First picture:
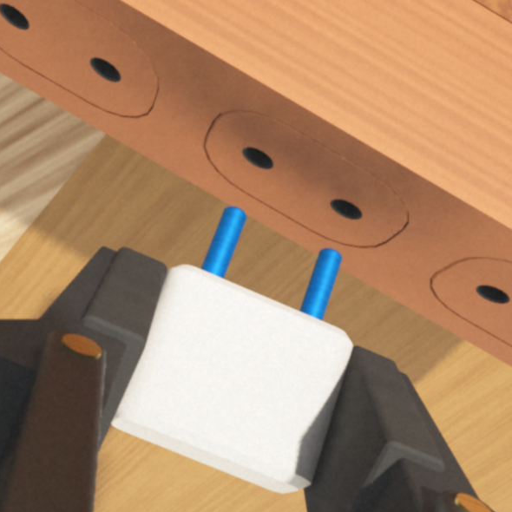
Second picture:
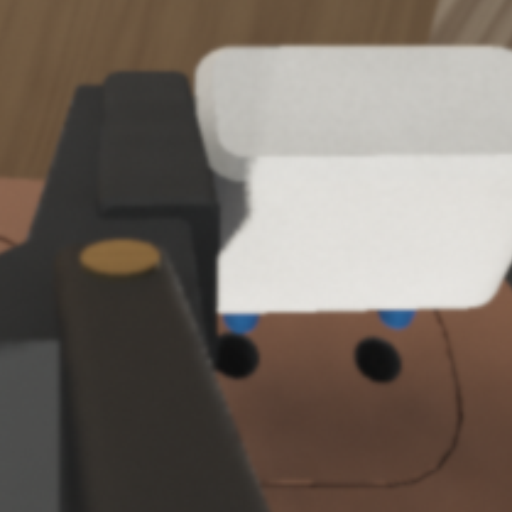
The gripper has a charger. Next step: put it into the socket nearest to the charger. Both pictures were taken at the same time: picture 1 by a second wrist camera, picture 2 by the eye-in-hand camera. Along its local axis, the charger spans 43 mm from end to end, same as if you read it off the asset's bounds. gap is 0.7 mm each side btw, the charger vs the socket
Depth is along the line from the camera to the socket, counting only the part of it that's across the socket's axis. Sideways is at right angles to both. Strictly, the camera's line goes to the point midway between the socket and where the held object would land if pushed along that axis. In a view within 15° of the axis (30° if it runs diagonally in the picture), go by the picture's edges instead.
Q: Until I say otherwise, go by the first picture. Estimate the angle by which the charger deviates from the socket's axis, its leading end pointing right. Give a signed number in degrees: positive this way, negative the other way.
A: -7
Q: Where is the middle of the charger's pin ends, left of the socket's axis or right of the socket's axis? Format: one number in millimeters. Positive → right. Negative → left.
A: 1.2
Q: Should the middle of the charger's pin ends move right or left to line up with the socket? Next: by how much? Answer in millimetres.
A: 1.2 mm left
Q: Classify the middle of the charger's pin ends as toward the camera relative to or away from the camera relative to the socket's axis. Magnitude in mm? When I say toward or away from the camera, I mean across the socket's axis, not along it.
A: 0.2 mm away
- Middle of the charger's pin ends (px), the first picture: [284, 232]
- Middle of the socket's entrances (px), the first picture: [302, 183]
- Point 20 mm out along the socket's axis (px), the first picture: [255, 273]
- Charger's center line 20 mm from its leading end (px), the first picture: [248, 331]
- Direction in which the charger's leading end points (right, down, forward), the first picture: [0.33, -0.86, 0.39]
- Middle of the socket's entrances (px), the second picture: [307, 357]
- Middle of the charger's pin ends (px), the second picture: [318, 316]
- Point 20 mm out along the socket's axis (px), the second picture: [349, 274]
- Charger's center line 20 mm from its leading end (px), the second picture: [343, 228]
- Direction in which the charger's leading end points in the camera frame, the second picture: [-0.07, 0.70, 0.71]
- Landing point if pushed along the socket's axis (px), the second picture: [298, 356]
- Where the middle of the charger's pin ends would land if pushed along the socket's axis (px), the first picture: [307, 187]
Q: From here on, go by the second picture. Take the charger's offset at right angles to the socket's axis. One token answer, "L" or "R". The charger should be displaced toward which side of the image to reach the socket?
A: R
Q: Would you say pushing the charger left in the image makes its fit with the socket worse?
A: Yes
